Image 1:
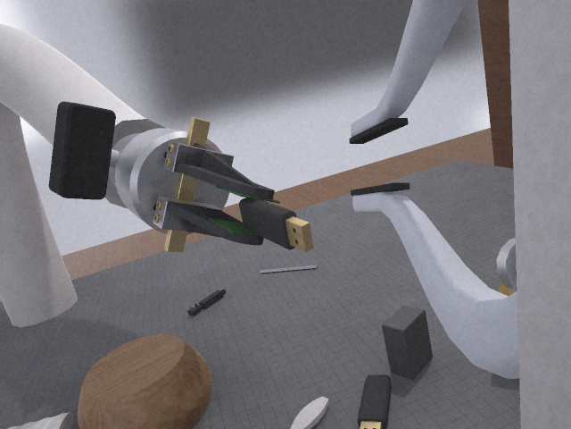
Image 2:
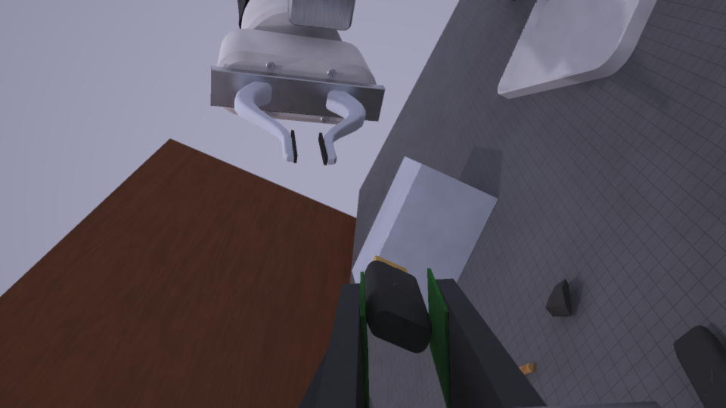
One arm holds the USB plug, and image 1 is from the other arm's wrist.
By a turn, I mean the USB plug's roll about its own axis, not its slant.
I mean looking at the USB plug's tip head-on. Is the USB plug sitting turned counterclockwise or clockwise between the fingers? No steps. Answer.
counterclockwise

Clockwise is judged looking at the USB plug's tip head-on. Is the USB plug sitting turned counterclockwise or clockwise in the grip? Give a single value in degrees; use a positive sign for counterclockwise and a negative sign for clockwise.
28
